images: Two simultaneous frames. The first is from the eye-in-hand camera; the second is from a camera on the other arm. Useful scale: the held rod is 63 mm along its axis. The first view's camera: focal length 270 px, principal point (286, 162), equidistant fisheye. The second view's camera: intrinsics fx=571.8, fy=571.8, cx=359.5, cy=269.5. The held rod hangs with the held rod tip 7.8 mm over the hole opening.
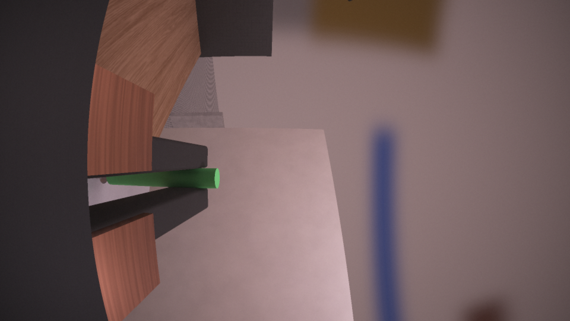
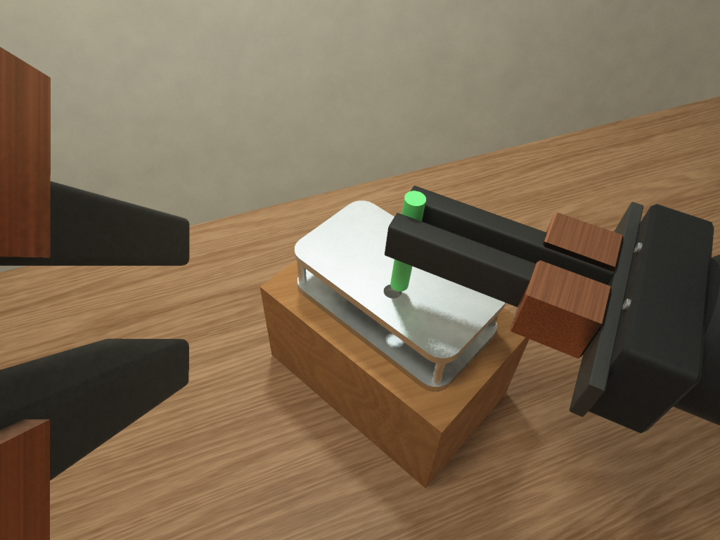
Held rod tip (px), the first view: (111, 175)
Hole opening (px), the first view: (103, 174)
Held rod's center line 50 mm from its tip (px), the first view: (191, 177)
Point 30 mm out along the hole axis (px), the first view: (147, 176)
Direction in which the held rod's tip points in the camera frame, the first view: [-1.00, -0.01, 0.00]
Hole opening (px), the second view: (392, 291)
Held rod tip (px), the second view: (399, 284)
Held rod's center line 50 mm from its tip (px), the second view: (411, 219)
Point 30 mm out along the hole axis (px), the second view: (396, 254)
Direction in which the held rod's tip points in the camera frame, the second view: [-0.06, 0.63, 0.77]
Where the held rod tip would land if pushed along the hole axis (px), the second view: (398, 293)
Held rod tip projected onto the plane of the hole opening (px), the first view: (100, 175)

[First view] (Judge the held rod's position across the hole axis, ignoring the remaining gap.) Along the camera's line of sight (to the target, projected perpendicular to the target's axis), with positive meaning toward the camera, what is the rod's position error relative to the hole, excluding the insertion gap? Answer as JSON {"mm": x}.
{"mm": 3}

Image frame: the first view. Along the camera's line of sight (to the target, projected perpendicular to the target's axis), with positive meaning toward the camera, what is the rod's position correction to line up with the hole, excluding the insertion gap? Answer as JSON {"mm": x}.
{"mm": -3}

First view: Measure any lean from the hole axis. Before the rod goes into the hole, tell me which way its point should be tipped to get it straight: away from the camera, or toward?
Toward

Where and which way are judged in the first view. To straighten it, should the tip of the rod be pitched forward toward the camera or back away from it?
The tip should be pitched forward toward the camera.

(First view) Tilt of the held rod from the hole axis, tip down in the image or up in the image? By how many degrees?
0°

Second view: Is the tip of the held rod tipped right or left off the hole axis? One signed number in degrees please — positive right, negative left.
-2

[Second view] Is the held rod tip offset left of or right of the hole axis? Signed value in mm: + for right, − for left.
3

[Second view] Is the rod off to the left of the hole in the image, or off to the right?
It's off to the right.
